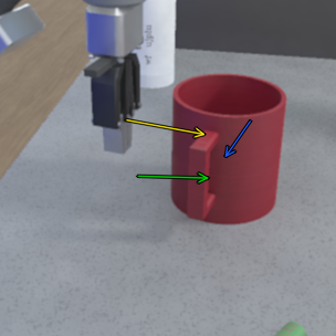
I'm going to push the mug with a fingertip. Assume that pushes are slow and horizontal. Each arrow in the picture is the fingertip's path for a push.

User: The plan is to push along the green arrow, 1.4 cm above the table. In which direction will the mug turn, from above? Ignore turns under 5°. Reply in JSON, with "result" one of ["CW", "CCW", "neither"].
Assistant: {"result": "CW"}
